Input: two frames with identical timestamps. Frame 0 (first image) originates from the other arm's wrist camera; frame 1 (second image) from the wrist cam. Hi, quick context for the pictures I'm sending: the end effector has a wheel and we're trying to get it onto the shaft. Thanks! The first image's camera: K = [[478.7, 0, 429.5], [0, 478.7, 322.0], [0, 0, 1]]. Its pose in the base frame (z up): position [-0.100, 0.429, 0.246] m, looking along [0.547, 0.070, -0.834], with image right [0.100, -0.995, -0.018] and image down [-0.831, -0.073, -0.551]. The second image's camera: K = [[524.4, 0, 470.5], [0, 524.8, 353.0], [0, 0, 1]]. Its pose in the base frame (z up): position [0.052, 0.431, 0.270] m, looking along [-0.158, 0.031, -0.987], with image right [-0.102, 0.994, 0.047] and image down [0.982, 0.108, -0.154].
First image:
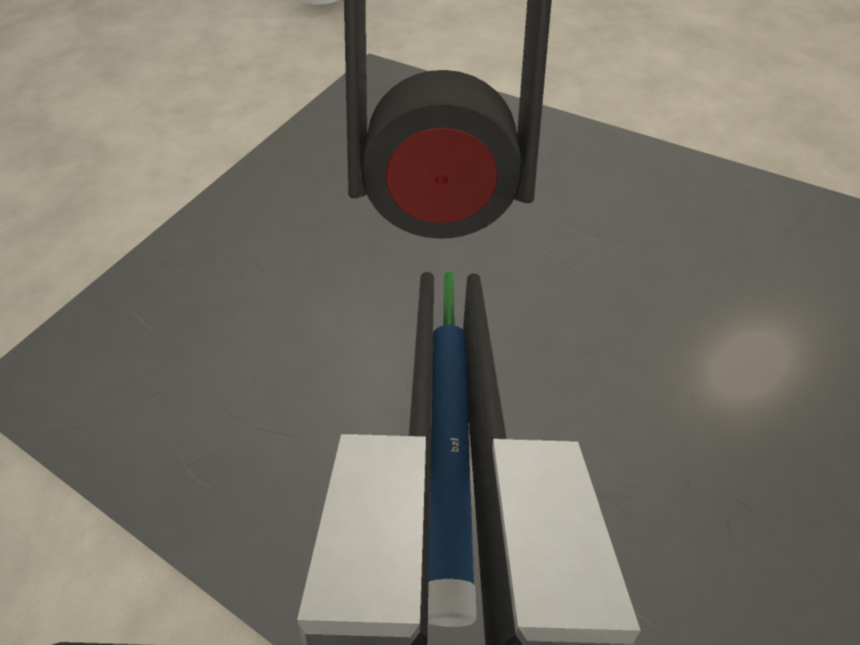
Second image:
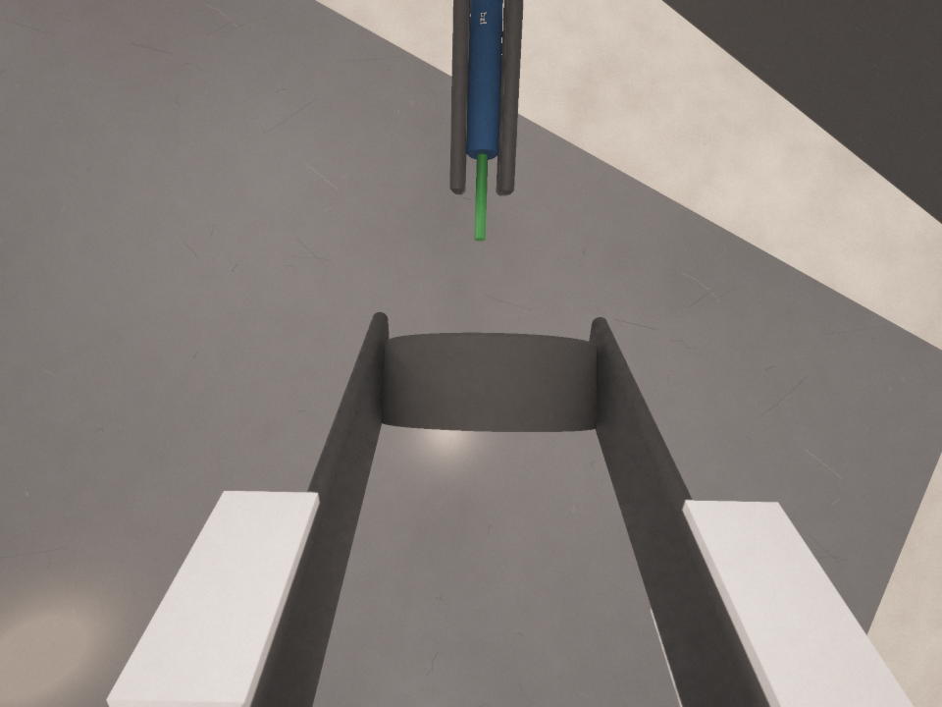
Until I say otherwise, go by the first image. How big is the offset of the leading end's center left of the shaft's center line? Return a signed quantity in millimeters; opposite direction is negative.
2.4
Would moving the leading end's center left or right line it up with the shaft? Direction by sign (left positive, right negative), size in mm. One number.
-2.4
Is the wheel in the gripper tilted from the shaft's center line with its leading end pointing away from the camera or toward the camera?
Away
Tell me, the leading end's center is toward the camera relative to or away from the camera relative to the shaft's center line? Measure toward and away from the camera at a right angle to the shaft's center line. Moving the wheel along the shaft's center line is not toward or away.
Toward
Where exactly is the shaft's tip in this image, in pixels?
(448, 274)
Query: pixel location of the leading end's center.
(441, 180)
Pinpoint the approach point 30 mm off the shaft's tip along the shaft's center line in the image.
(448, 217)
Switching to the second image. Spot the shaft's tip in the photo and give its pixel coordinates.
(479, 240)
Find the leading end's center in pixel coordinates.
(489, 344)
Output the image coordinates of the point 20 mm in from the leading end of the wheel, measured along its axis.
(488, 422)
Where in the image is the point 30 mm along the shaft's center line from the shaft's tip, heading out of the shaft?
(476, 345)
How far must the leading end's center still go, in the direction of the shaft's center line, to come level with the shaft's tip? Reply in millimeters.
30.2 mm
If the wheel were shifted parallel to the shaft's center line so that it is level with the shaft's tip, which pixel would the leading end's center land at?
(493, 227)
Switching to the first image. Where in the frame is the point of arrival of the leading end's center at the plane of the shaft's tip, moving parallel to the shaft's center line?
(440, 236)
